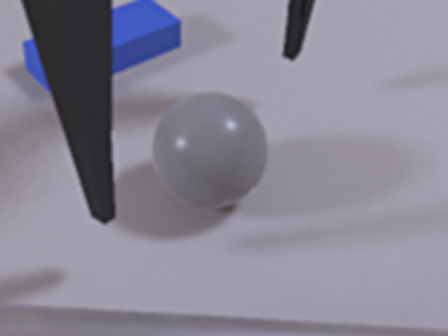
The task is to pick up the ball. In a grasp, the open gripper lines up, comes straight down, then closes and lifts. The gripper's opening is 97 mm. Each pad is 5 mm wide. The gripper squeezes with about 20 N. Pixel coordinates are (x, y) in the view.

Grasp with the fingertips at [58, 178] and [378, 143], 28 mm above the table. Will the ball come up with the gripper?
No.
